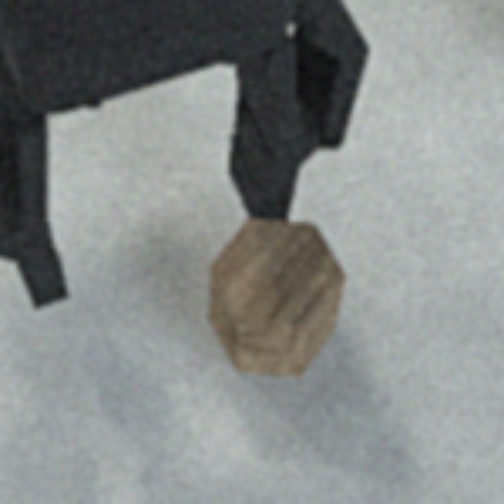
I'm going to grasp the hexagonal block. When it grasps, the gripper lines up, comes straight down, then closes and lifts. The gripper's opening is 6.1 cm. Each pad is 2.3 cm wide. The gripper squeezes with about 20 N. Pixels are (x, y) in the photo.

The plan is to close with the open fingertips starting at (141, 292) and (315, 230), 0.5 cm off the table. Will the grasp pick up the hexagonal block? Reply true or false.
false
